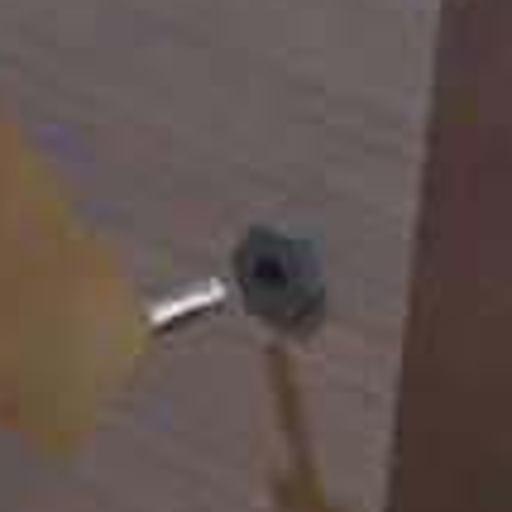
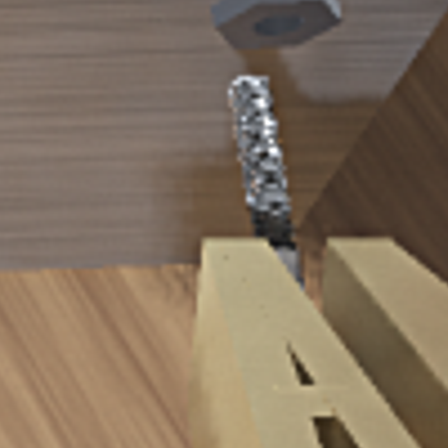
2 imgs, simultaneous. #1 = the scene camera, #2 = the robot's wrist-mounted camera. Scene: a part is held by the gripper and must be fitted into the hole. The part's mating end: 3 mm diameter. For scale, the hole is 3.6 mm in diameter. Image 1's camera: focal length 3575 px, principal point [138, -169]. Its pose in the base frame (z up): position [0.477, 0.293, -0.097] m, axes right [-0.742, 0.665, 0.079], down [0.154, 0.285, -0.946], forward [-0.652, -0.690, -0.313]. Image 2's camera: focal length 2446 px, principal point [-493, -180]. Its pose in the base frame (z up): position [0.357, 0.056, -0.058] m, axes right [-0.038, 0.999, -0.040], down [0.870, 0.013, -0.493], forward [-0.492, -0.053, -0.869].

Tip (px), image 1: [215, 297]
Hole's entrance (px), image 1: [270, 276]
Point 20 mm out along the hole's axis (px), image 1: [102, 340]
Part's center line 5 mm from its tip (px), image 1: [173, 312]
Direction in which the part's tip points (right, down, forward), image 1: [0.71, -0.16, 0.69]
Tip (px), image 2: [248, 84]
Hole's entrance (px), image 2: [278, 25]
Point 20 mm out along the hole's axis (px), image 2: [329, 284]
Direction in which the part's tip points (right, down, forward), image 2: [-0.01, -0.86, 0.50]
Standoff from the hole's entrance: 3.9 mm
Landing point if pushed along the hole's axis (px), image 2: [239, 36]
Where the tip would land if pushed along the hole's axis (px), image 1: [246, 285]
